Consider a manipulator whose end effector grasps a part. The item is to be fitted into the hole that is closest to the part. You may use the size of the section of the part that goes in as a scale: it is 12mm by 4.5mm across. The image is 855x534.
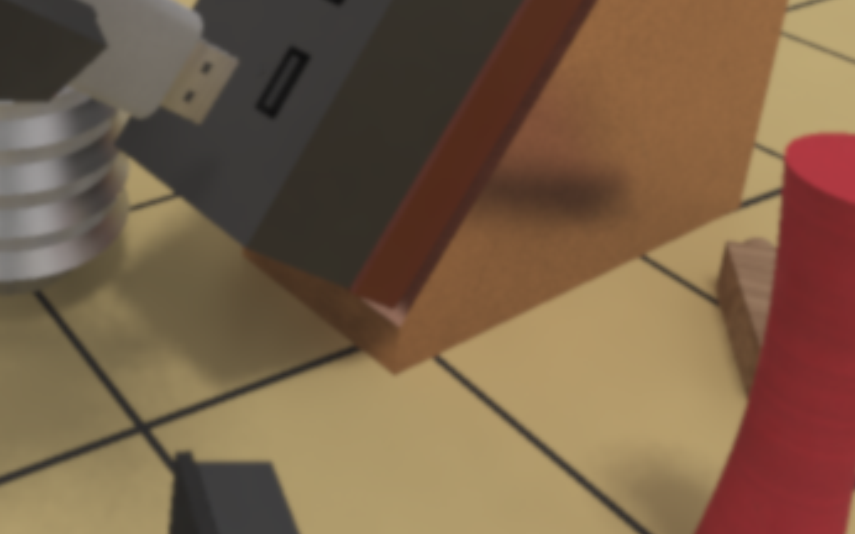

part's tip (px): (211, 87)
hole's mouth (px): (282, 82)
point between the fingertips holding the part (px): (52, 4)
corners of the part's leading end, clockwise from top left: (221, 49), (240, 61), (200, 125), (183, 112)
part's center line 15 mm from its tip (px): (150, 56)
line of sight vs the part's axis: 42°
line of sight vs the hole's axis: 40°
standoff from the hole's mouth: 16.7 mm
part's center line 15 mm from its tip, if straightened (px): (150, 56)
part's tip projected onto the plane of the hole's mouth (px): (273, 118)

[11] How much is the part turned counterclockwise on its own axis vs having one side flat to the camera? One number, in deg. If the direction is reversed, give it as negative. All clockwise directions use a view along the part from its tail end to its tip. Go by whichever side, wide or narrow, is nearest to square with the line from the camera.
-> -6

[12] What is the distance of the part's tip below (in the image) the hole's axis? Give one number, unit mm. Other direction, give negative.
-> 6.1

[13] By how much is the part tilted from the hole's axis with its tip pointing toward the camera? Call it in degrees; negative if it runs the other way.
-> 0
